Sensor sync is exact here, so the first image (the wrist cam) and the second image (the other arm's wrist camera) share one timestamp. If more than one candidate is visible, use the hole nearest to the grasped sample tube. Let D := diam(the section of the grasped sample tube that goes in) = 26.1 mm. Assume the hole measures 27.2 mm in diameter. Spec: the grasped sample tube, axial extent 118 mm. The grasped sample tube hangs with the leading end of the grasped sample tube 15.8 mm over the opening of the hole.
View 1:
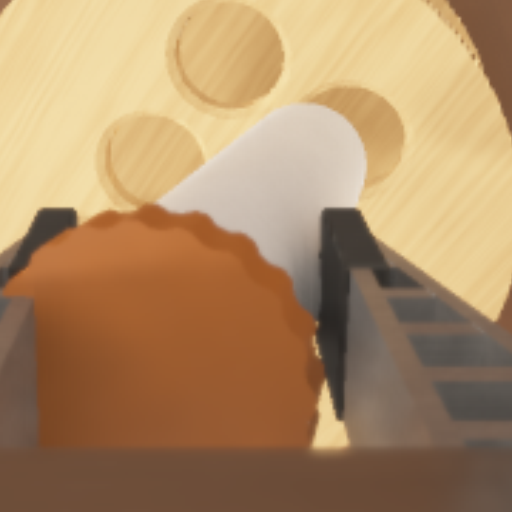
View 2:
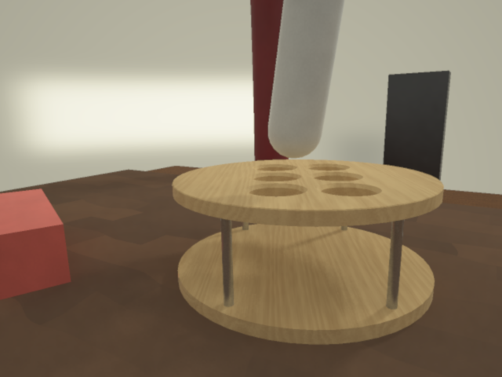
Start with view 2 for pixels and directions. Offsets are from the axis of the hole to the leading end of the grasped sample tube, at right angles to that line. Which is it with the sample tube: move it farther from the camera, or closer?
Move it closer to the camera, 2.3 mm.

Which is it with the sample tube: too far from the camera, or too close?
Too far from the camera, 2.3 mm.

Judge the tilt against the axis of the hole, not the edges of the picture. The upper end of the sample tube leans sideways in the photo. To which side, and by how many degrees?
Right, 7.6°

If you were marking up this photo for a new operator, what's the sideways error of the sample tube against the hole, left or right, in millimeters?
Right, 7.4 mm

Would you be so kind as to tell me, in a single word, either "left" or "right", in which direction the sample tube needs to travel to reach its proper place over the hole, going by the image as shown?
left

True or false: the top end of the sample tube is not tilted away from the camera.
True

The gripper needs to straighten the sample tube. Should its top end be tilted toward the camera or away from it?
away

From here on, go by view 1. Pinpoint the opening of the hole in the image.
[348, 141]

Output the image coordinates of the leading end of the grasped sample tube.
[312, 152]

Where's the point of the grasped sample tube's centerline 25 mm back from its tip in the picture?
[295, 176]

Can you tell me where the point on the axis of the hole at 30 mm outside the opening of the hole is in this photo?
[341, 188]

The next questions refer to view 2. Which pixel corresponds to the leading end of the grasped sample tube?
[291, 157]

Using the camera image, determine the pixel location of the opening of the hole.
[275, 189]

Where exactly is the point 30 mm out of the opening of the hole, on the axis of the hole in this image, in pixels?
[275, 128]

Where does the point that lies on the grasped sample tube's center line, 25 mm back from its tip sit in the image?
[298, 105]

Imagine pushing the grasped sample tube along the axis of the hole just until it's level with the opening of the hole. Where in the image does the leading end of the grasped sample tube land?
[290, 188]

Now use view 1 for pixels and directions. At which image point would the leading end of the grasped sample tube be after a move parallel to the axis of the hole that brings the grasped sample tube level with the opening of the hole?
[317, 130]

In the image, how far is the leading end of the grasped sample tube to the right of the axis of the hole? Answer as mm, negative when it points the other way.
-7.7

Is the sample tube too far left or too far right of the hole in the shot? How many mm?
Left, 7.7 mm
